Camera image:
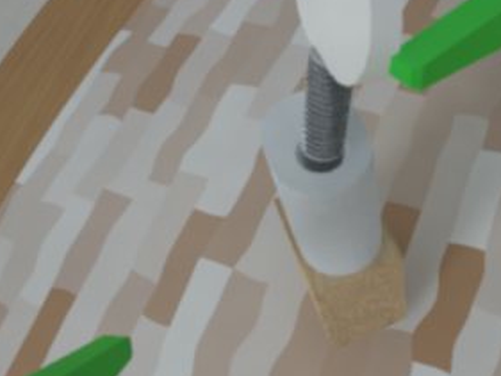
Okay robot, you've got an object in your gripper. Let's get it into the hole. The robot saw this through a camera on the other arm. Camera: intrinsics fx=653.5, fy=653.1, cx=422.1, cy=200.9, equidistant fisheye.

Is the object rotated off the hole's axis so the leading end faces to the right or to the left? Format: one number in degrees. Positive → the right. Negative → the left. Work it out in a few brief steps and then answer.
Leading end at (322, 147)
30 mm back along its center line: (336, 31)
If it were straight, that would be at (302, 54)
The difference has a component of 38.5 px to the right
At about 5.25 px/mm, that's 38.5 / 5.25 = 7.3 mm
Its back end leans asin(7.3 / 30) = 14° that way, so its leading end points to the left
=> -14
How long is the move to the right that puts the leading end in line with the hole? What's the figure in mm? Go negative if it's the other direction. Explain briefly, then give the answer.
Leading end at (322, 147), hole at (322, 150)
Gap along the axis ≈ 3.4 mm
Pushed straight in, it lands at (324, 156)
Its miss has a component of 0.4 px to the right
Scale that way ≈ 4.38 px/mm
Offset = 0.4 / 4.38 = 0.1 mm
=> -0.1
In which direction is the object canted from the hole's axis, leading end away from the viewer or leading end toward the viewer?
Toward
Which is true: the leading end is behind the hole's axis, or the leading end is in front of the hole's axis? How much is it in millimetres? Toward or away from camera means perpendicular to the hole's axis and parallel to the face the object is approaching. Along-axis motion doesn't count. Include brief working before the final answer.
Leading end at (322, 147), hole at (322, 150)
Gap along the axis ≈ 3.4 mm
Pushed straight in, it lands at (324, 156)
Its miss has a component of 5.8 px toward the viewer
Scale that way ≈ 3.55 px/mm
Offset = 5.8 / 3.55 = 1.6 mm
=> 1.6 mm in front
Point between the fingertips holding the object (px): (317, 19)
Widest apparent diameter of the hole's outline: 46 px
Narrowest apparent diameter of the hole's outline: 37 px
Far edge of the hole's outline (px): (318, 133)
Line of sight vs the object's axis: 50 deg
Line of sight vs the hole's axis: 36 deg
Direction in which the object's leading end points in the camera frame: [-0.19, 0.70, 0.69]
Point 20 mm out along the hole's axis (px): (310, 94)
